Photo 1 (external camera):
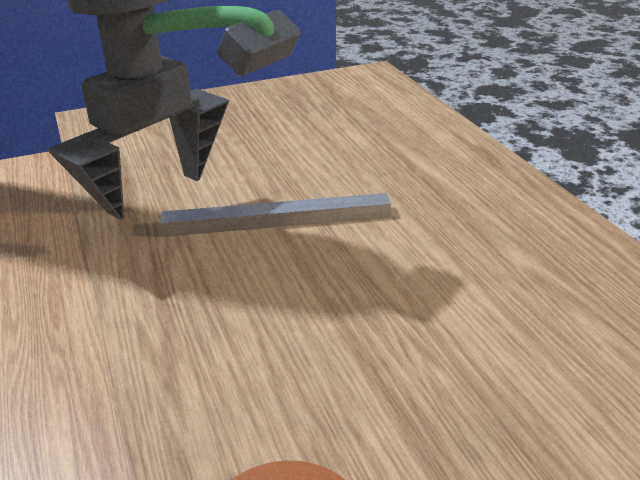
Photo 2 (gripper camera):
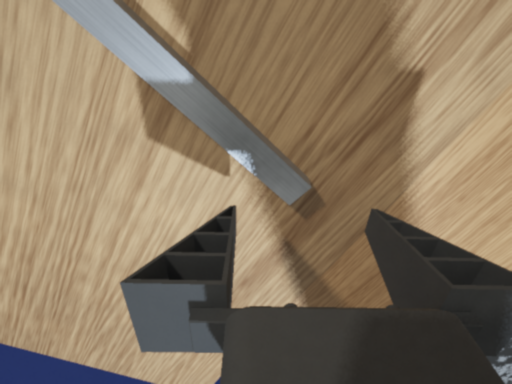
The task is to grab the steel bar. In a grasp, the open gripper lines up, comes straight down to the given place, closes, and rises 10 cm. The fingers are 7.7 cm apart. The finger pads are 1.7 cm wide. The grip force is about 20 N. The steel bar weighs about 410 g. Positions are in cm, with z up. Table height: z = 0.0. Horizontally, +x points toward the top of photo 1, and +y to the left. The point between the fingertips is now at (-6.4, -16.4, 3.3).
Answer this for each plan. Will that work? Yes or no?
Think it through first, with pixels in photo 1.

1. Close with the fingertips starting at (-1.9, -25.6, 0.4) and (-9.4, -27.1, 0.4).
Open fingertips: (270, 197) and (283, 243)
Their height above the table: 0.4 cm
Way in: clear.
The fingers overlap it by 1.0 cm from their tips.
Width at the pads: 1.9 cm
Once gripped, the pads press on it head-on.
Weight: about 410 g
Center of mass: (277, 214), 0.2 cm horizontally from the middle of where it's gripped
The pads can hold that.
Answer: Yes
